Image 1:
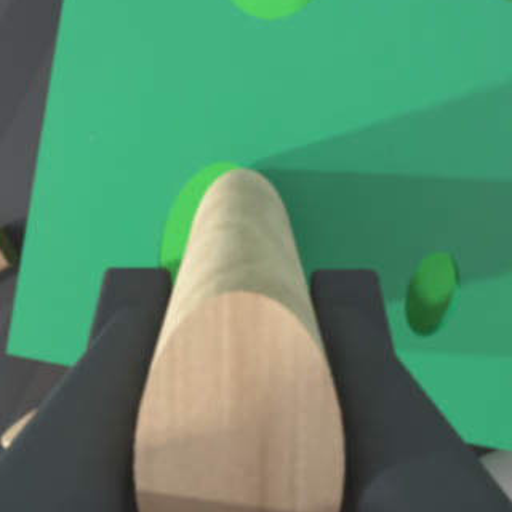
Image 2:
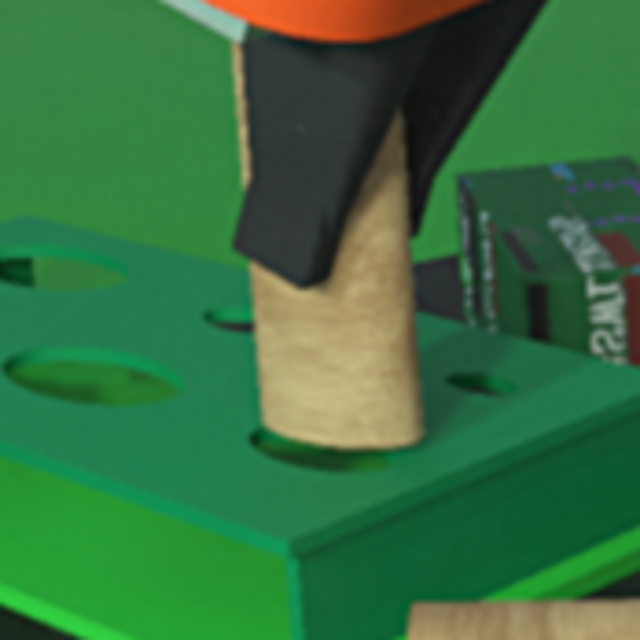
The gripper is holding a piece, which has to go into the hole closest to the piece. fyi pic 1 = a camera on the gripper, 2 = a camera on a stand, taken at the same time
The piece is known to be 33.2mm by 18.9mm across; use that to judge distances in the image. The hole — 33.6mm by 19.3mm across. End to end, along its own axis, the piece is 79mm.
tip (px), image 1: [241, 258]
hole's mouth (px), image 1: [212, 250]
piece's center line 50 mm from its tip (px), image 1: [240, 356]
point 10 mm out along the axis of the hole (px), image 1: [210, 263]
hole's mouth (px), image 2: [322, 447]
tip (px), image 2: [342, 425]
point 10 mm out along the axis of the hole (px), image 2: [318, 395]
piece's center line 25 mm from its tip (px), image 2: [332, 295]
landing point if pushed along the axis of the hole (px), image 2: [343, 438]
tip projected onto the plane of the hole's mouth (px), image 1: [241, 255]

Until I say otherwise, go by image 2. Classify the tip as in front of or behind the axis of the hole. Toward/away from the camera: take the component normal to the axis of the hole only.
behind

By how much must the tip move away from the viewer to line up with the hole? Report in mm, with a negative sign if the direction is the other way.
-3.8

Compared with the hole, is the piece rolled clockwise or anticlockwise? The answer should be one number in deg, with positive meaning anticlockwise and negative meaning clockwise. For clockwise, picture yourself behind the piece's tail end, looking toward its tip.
11

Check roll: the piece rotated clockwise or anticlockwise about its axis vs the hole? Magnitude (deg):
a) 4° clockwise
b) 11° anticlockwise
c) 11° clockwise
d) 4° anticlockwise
b

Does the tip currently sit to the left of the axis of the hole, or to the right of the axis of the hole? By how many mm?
right, 3.9 mm

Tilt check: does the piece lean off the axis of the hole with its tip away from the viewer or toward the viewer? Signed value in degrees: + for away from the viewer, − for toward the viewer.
0

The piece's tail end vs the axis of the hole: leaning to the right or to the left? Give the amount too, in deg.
0°
